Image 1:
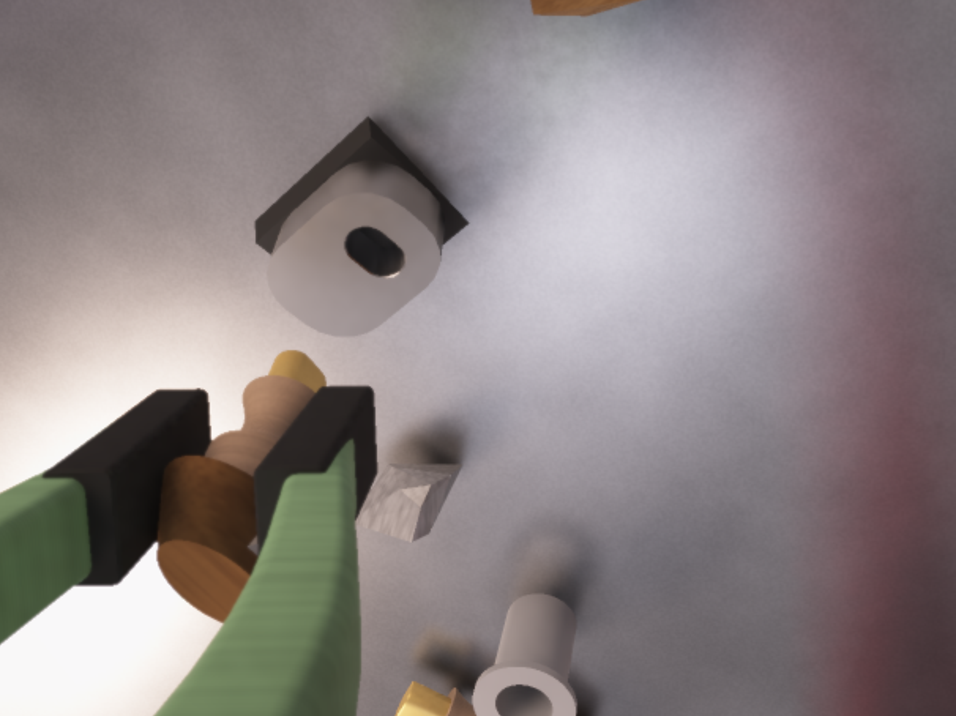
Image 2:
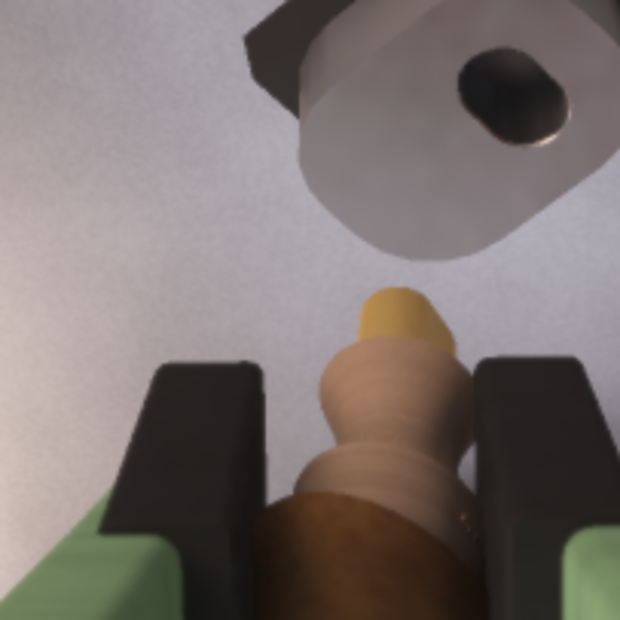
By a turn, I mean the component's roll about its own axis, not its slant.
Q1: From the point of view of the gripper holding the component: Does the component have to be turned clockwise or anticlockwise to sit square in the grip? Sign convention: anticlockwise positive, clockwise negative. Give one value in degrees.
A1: -30

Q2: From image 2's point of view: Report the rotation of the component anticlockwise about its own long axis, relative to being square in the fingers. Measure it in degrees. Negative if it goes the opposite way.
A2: 30

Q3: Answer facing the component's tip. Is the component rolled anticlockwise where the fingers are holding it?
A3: No
